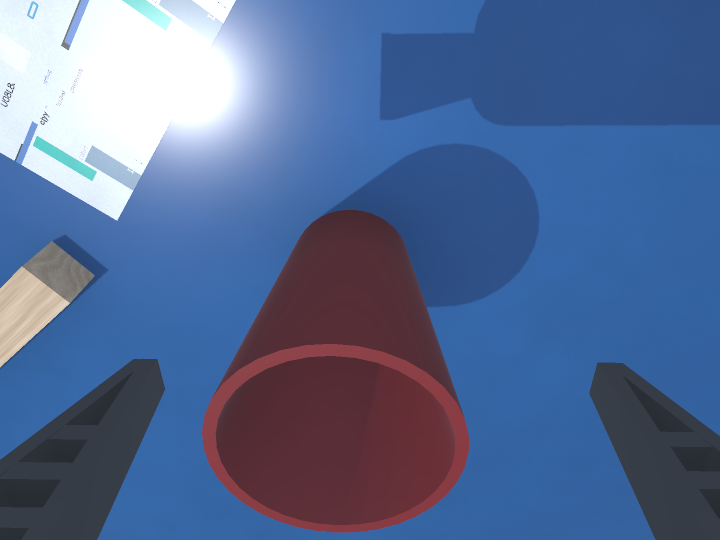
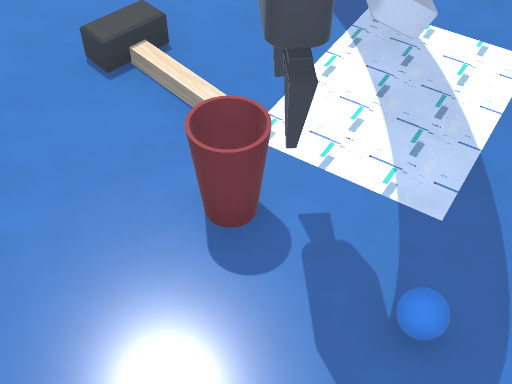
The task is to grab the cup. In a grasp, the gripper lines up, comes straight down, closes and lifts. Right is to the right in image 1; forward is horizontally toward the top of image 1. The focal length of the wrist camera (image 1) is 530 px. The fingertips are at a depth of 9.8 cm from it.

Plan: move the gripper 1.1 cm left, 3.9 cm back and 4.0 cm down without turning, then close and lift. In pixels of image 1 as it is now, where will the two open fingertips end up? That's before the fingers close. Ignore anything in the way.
(196, 384) and (474, 387)

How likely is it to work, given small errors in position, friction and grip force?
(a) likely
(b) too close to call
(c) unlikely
a

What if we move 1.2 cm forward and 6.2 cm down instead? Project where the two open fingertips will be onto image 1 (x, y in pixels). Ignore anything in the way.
(231, 190) and (522, 190)

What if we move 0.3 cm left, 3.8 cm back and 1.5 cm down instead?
(197, 450) and (523, 454)
